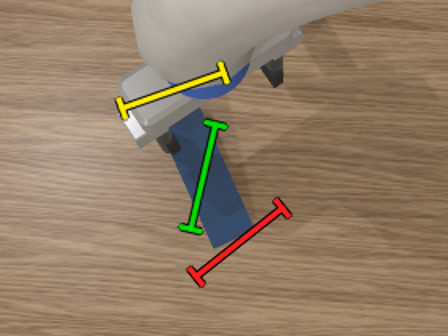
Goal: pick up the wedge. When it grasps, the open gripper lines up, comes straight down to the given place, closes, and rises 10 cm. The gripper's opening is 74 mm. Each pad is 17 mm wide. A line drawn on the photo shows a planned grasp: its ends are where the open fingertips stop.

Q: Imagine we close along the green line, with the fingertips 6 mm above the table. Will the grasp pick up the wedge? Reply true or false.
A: false
